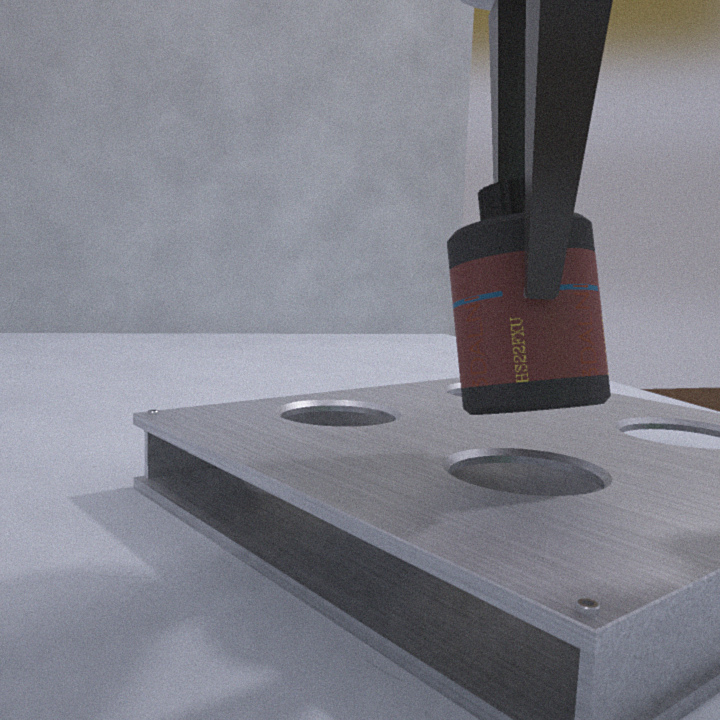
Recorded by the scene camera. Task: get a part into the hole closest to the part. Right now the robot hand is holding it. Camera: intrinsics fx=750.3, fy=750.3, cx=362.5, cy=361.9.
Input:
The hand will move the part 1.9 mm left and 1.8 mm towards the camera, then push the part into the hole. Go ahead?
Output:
Not yet. Tilt the part's top 10° right and 10° towards the camera, pivoting on its bottom. Then make that move, and guide it straight in.
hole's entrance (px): x=525, y=469
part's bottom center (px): x=536, y=409
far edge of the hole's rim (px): x=526, y=450
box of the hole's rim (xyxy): [449, 449, 604, 493]
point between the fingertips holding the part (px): x=523, y=293
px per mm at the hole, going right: 3.5
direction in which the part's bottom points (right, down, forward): [0.09, 0.99, -0.06]
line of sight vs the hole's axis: 74°
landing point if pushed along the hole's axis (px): x=531, y=468
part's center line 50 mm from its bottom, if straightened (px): x=548, y=236
